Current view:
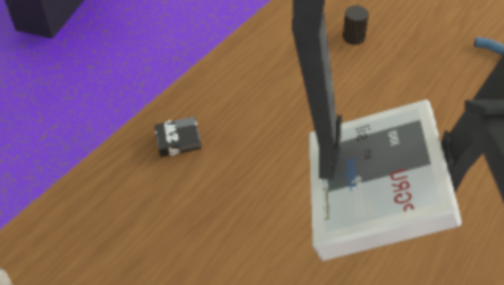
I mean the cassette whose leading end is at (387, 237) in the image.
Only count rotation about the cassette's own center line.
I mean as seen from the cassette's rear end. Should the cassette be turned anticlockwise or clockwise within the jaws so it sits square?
Anticlockwise
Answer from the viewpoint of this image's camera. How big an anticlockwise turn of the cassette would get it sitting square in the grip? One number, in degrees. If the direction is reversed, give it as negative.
-27
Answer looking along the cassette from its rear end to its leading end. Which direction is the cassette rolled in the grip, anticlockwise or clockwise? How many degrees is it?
Clockwise, 27°
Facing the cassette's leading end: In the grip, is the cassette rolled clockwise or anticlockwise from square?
Anticlockwise
